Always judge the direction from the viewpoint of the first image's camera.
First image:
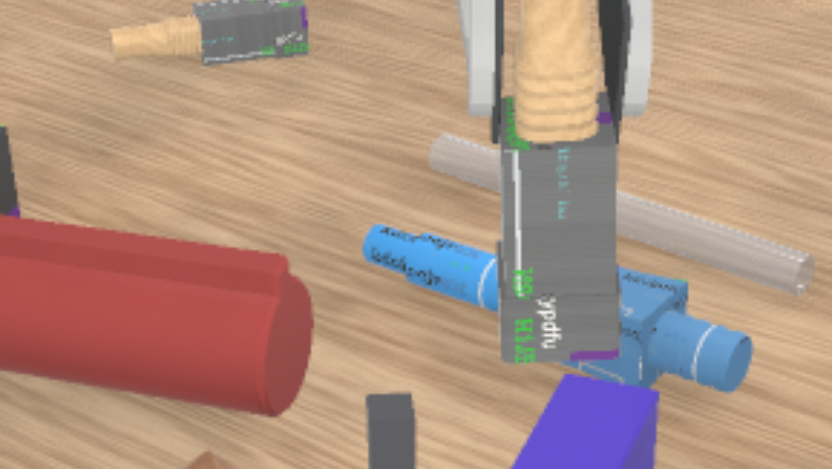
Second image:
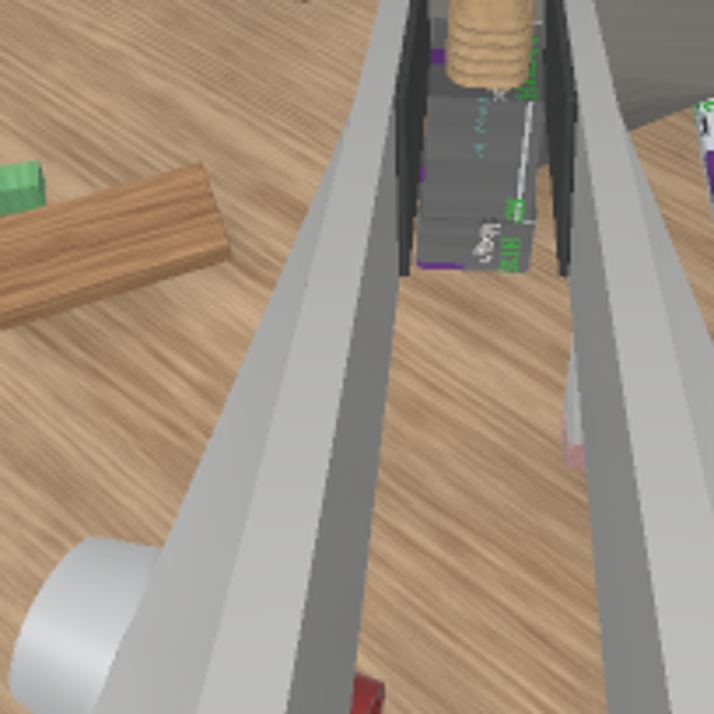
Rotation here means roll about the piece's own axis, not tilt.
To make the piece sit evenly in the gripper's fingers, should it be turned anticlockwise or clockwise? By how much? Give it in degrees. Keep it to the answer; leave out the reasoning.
0°
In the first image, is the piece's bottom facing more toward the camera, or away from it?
away
